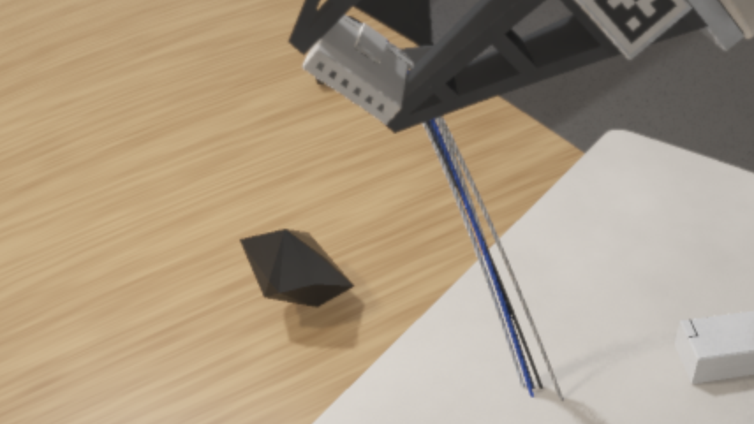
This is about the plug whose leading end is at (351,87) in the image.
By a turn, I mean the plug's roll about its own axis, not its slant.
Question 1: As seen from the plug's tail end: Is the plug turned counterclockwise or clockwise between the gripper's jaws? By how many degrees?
clockwise, 6.9°
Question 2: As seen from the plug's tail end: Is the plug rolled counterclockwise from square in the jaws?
no
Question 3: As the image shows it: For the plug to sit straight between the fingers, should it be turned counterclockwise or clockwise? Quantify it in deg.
clockwise, 6.9°
